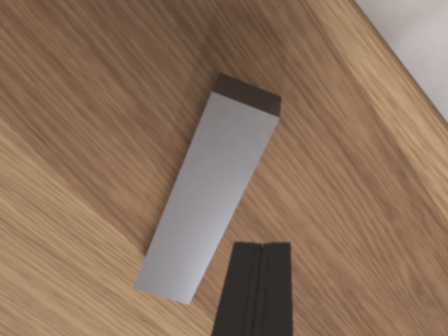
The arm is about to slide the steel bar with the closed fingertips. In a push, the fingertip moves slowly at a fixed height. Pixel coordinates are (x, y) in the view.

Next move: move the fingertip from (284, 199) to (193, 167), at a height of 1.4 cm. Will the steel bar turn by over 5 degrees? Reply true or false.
true
